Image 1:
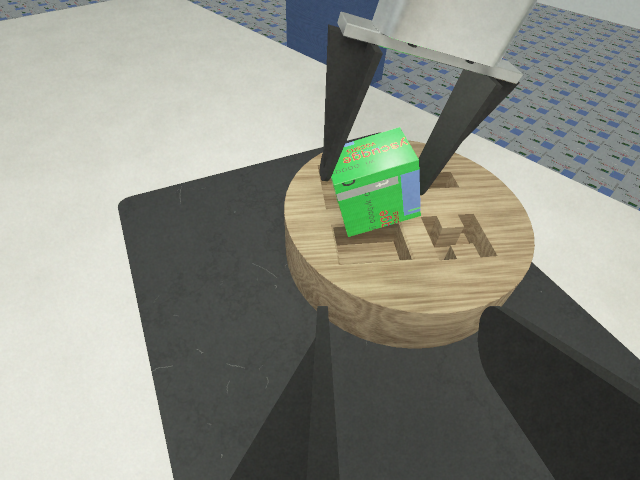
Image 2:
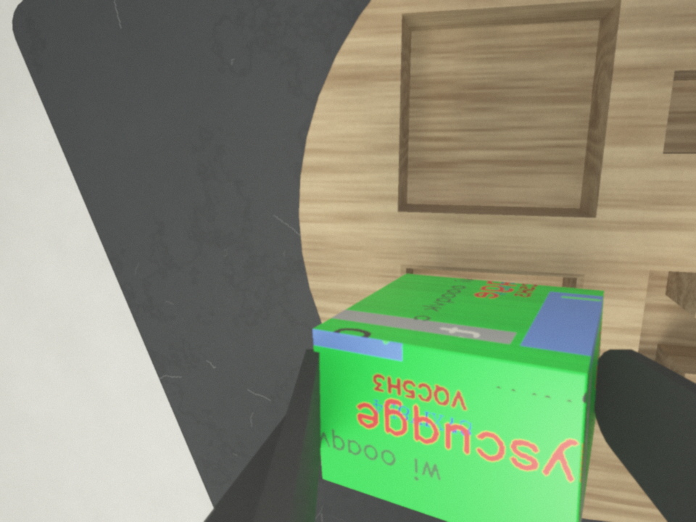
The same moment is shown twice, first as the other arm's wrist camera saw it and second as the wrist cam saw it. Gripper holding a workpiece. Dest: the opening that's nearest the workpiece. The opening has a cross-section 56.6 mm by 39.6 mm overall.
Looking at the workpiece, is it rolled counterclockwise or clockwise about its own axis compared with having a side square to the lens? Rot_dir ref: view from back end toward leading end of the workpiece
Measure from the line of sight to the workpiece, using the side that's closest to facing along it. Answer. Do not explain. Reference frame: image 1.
Counterclockwise
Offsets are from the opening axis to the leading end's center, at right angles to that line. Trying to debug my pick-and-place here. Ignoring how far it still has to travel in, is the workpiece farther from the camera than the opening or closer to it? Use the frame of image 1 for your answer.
Farther
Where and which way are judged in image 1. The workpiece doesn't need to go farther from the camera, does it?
No, it doesn't.
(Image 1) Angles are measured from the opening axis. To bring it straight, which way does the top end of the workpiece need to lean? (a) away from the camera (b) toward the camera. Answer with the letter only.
a
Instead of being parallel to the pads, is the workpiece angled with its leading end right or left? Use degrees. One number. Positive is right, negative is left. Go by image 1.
30
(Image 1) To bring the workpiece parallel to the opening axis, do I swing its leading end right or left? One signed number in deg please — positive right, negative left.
-14
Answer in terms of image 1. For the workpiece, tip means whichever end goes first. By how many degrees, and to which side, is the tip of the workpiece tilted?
14° to the right
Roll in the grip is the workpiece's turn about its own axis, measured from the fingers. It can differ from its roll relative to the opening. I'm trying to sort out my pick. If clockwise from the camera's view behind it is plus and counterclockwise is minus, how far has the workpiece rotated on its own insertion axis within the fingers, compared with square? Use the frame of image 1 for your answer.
-3°
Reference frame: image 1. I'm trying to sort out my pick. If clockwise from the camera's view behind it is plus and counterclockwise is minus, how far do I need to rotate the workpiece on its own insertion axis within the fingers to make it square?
3°
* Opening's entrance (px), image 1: (371, 241)
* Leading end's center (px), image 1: (377, 209)
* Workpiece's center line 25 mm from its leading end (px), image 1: (373, 185)
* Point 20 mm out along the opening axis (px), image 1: (375, 223)
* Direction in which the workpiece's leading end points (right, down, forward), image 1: [0.23, 0.62, 0.75]
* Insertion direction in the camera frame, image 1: [-0.04, 0.67, 0.74]
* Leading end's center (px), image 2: (494, 343)
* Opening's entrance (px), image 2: (484, 328)
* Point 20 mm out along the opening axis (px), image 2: (486, 351)
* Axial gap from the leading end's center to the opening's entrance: 29.0 mm
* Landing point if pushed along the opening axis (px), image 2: (491, 311)
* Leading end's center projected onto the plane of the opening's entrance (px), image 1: (371, 235)
